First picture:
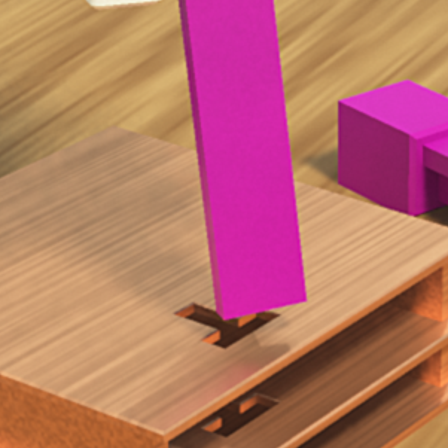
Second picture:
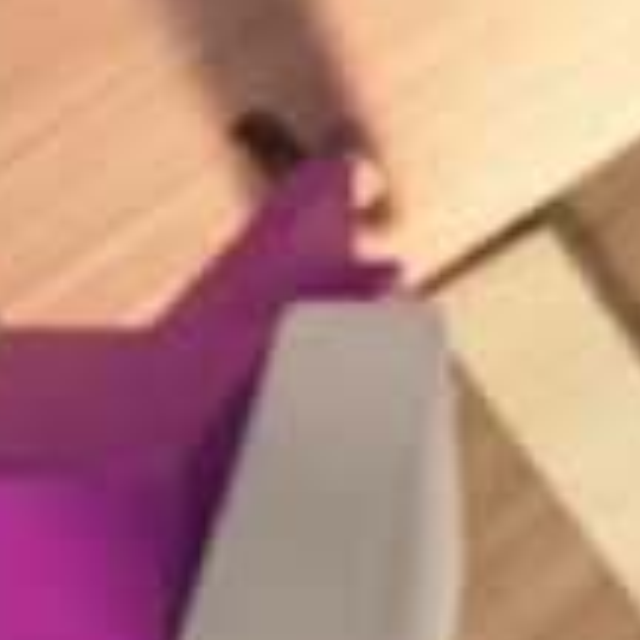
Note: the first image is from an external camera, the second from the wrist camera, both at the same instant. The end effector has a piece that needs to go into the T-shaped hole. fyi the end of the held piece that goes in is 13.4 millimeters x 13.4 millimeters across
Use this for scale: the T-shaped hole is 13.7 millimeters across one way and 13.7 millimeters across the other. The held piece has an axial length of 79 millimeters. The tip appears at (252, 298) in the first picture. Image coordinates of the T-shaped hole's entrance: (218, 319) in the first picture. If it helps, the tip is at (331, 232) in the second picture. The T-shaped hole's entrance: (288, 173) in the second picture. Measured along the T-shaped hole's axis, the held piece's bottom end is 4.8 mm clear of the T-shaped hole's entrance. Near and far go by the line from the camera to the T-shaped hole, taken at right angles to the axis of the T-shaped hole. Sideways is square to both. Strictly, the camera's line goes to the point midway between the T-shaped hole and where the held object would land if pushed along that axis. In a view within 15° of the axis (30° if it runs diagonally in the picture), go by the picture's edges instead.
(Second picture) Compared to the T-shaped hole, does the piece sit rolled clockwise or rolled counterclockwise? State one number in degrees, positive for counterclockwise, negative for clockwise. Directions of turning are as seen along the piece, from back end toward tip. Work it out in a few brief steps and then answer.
Across its tip, its midline runs from (259, 232) to (403, 232)
Matched to the T-shaped hole, that would run from (273, 271) to (390, 192)
So it's rolled about 34° clockwise
Answer: -34
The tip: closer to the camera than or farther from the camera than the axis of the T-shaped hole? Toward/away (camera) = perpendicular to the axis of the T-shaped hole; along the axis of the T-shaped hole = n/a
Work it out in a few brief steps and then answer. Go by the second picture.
The second picture: tip at (331, 232), T-shaped hole at (288, 173)
The first picture: tip at (252, 298), T-shaped hole at (218, 319)
Let g be the gap along the axis, d the offset away from the second picture's camera, and s the offset to the right in the second picture
s ≈ 5.7 mm
In the second picture it looks 3.4 mm out along the axis: 0.42 g + 0.9 d - 0.03 s = 3.4
In the first picture it looks 3.2 mm out along the axis: 0.89 g - 0.46 d - 0.06 s = 3.2
Solving: g = 4.9 mm, d = 1.7 mm
Answer: Farther
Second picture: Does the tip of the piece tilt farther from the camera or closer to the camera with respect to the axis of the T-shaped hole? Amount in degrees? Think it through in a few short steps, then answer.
If it were straight, the piece would be seen about 26° from end-on
It's seen about 20° from end-on
Its back end leans 26 - 20 = 6° closer to the camera, so its tip points farther from the camera
Answer: 6 degrees farther
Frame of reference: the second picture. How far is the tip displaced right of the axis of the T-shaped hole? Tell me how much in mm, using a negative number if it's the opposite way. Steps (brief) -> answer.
Tip at (331, 232), T-shaped hole at (288, 173)
Gap along the axis ≈ 4.8 mm
Pushed straight in, it lands at (339, 210)
Its miss has a component of 60.9 px right
Scale that way ≈ 10.67 px/mm
Offset = 60.9 / 10.67 = 5.7 mm
Answer: 5.7
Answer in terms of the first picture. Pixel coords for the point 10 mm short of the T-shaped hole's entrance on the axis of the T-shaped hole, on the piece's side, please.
(217, 262)
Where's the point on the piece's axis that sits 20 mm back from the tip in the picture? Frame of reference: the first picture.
(238, 177)
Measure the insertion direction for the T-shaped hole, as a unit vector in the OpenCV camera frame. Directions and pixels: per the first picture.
[-0.04, 0.92, 0.39]
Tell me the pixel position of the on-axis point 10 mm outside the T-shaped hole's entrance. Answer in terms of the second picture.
(269, 218)
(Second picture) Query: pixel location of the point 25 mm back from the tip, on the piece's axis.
(263, 317)
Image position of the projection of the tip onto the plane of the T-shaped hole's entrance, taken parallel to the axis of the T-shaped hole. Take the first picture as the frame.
(253, 325)
